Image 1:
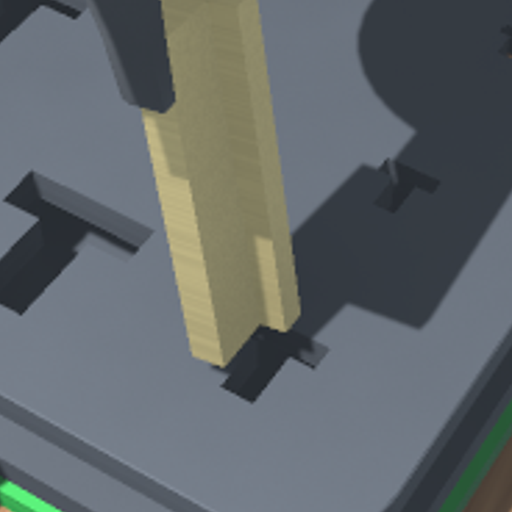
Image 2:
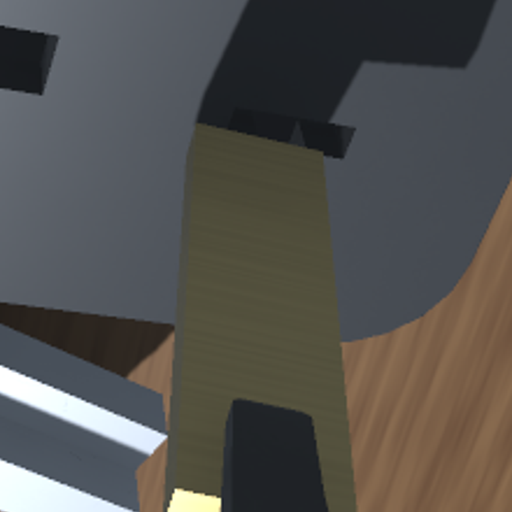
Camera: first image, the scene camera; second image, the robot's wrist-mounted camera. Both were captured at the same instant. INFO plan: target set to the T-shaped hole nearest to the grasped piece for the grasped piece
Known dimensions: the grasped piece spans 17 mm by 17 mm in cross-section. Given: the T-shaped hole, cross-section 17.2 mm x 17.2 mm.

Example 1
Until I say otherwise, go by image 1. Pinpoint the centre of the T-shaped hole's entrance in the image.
[263, 361]
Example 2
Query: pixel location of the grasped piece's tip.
[234, 330]
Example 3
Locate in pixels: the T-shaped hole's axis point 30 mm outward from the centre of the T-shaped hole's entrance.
[260, 253]
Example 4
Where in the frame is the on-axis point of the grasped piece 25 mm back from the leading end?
[215, 222]
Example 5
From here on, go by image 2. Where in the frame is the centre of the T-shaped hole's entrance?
[276, 168]
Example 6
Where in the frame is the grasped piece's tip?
[242, 191]
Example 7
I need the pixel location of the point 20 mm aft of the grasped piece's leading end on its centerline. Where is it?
[242, 280]
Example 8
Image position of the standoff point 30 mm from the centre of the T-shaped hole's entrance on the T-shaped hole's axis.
[317, 322]
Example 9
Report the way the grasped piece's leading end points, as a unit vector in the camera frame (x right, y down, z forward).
[0.00, -0.41, 0.91]
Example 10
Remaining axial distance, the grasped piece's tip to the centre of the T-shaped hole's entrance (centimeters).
0.58 cm
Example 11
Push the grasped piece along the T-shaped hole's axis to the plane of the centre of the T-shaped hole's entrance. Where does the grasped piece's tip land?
[236, 165]
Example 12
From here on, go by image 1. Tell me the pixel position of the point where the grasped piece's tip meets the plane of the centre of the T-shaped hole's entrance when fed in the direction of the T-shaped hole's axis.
[235, 349]
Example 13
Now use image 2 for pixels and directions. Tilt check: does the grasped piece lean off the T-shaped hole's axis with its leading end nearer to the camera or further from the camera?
further
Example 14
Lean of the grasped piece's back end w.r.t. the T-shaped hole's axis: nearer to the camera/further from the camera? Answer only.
nearer
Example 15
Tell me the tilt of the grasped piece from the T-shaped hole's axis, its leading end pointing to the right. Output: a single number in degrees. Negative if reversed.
6
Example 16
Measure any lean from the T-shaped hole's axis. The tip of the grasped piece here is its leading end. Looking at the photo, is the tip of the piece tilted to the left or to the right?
To the right.
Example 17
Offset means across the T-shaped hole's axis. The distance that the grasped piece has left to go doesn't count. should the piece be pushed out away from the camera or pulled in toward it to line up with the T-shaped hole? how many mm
pushed out away from the camera, 2.2 mm
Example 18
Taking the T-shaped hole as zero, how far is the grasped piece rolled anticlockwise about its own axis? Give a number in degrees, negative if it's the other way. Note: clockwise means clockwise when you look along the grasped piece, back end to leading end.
2
